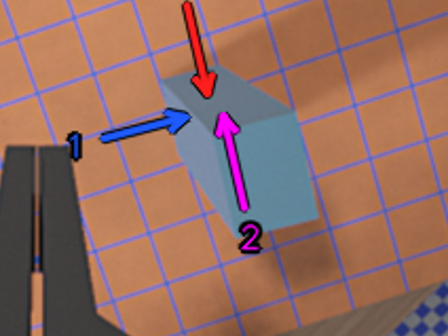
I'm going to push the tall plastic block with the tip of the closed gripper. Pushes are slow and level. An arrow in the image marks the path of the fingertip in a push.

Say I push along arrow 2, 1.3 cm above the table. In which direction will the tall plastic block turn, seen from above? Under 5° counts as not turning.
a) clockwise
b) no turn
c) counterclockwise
c
